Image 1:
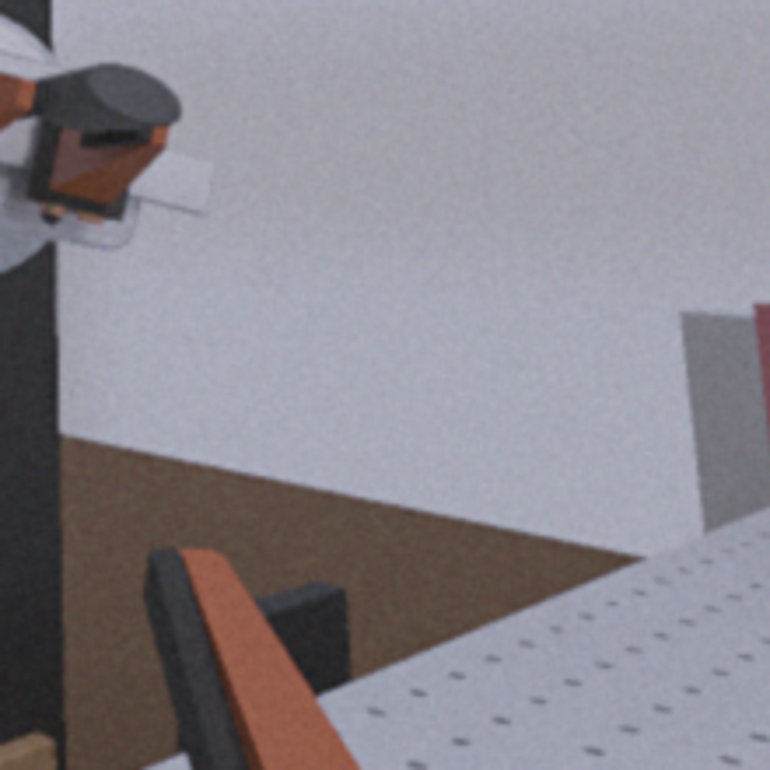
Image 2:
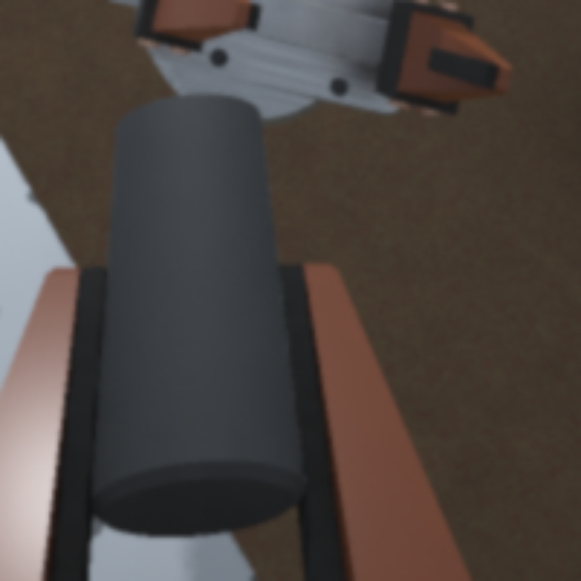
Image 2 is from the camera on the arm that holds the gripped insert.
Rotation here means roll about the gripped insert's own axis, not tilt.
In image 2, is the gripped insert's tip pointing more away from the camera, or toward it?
away

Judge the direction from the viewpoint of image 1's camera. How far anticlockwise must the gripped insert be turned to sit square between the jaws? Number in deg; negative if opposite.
7.7

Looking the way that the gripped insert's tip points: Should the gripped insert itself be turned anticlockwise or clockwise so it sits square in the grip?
clockwise
